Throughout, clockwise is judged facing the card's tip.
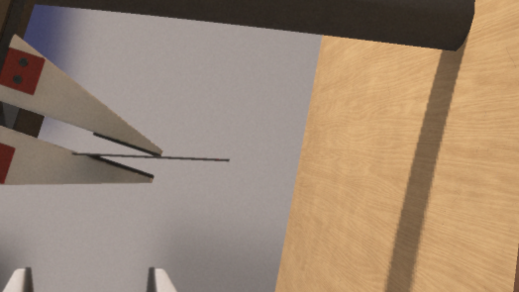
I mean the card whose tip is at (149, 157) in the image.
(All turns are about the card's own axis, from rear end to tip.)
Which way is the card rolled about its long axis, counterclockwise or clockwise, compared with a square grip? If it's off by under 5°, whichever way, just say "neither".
Counterclockwise
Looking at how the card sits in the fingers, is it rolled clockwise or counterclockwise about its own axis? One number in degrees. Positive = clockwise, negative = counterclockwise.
-16.4
